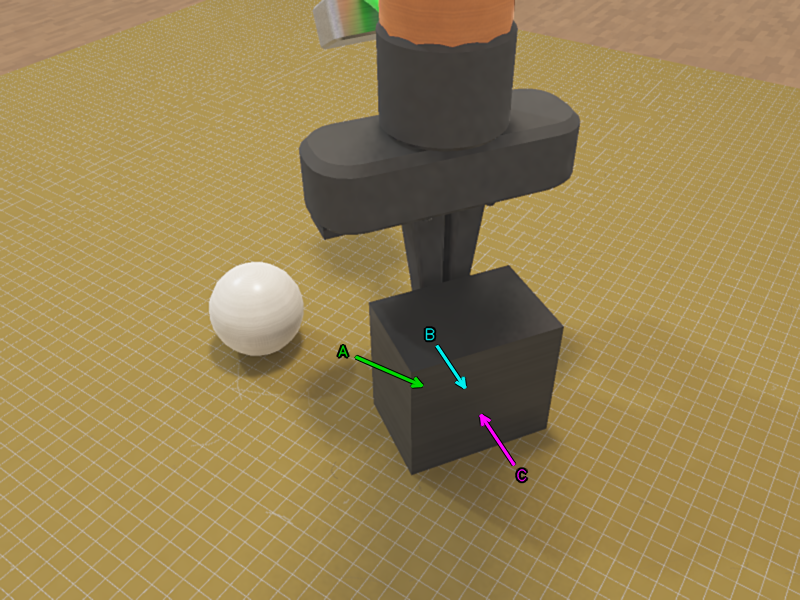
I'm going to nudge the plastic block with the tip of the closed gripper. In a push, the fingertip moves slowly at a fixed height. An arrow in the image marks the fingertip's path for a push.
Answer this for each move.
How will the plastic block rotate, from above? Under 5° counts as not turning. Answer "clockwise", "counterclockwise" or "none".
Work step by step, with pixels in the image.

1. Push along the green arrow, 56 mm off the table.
Center of mass: (461, 367)
Path: (356, 357) to (421, 385)
Looking along the push, its line passes 38 mm right of the center of mass.
Pushing on the right turns it counterclockwise.
Answer: counterclockwise
